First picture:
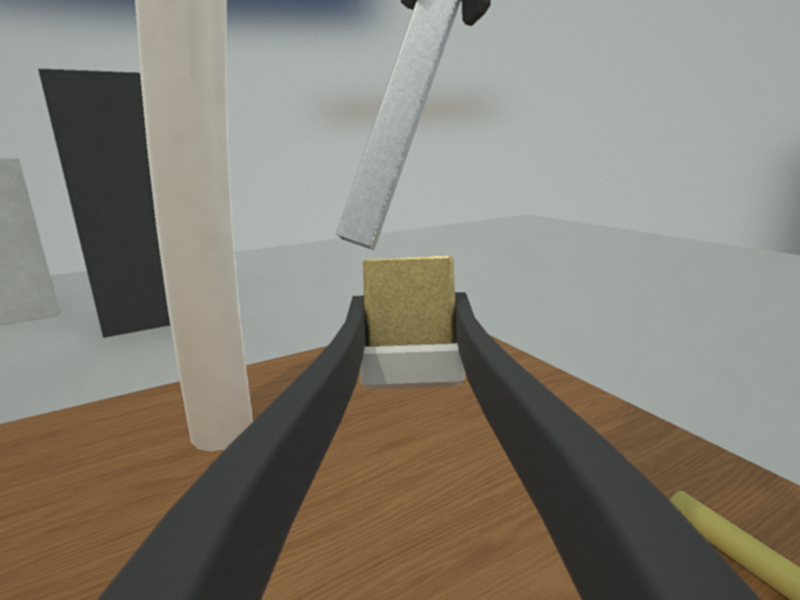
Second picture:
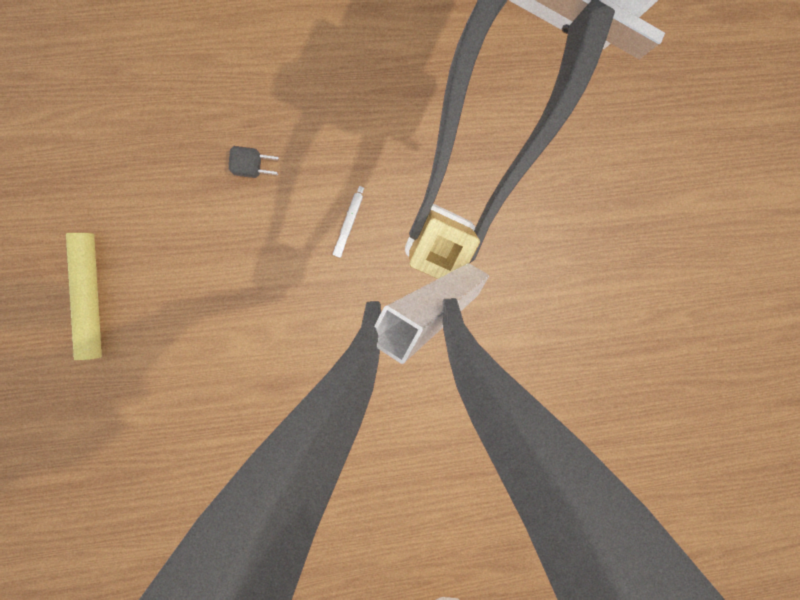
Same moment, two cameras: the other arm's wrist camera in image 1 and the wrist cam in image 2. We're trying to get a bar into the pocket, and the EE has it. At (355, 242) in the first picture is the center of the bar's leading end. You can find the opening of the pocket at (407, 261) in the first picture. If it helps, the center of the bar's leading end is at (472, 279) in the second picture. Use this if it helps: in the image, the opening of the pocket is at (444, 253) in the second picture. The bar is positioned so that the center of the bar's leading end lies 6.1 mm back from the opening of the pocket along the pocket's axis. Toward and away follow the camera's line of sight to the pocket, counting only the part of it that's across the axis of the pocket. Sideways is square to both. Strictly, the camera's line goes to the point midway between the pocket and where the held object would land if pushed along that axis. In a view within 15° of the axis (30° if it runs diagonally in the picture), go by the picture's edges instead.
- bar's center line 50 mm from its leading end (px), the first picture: (416, 68)
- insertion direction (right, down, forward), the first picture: [0.04, 1.00, -0.02]
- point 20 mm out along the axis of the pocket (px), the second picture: (448, 267)
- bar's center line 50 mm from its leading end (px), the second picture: (439, 302)
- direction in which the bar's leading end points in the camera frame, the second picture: [0.34, -0.18, 0.92]
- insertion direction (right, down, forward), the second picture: [0.01, -0.35, 0.94]
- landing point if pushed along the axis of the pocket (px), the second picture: (470, 275)
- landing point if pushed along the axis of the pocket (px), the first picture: (356, 265)

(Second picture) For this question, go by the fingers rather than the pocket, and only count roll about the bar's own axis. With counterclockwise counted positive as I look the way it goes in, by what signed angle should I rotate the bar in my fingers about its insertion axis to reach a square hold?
30°

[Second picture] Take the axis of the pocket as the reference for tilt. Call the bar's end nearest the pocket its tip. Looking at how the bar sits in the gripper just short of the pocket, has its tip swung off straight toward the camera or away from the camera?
Its tip has swung 16° away from the camera.

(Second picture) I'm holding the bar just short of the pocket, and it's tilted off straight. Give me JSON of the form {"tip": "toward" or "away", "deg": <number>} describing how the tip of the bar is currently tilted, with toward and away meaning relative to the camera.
{"tip": "away", "deg": 16}

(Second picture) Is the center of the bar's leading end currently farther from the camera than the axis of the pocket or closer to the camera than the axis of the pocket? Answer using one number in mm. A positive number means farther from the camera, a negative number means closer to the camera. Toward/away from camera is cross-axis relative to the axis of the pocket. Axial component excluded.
+12.7

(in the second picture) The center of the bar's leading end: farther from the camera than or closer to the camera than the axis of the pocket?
farther

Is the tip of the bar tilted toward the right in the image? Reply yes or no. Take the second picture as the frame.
yes

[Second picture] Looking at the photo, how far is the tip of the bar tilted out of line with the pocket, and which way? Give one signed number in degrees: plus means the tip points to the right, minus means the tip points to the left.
14°

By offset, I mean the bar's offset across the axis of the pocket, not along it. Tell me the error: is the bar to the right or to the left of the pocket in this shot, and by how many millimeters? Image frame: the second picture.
To the right, 6.7 millimeters

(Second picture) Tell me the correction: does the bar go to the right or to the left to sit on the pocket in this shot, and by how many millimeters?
To the left, 6.7 millimeters

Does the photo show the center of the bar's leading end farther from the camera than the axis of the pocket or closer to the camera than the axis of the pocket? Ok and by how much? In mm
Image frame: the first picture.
farther, 4.4 mm
